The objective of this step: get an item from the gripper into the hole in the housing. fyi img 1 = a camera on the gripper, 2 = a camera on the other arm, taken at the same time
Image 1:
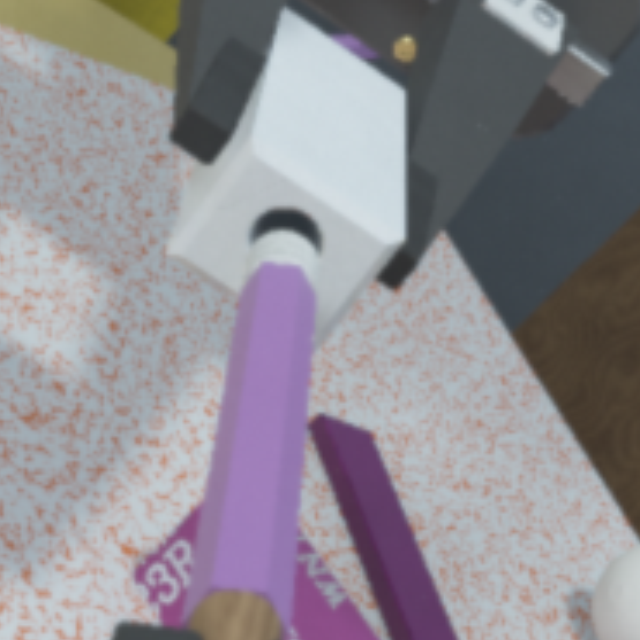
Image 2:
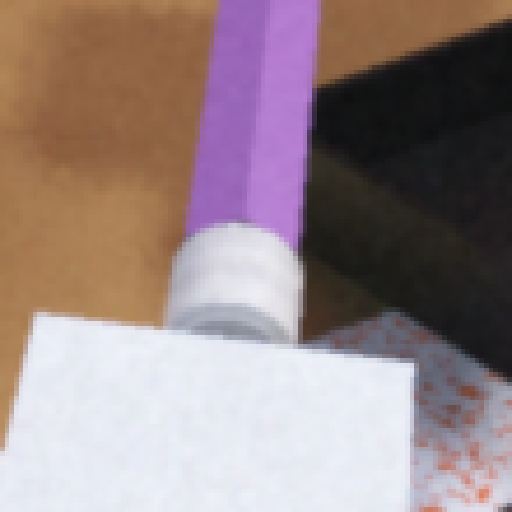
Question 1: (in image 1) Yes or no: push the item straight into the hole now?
Yes. It's lined up and straight, so guide it straight in.
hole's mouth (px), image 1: (285, 243)
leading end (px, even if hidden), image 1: (282, 263)
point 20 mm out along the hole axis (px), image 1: (277, 294)
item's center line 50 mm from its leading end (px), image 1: (263, 413)
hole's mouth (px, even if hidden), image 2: (218, 432)
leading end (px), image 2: (226, 362)
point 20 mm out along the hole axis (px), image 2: (240, 267)
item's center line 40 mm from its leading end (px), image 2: (261, 72)
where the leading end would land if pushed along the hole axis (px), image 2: (217, 431)
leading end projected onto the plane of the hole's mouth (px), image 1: (285, 244)
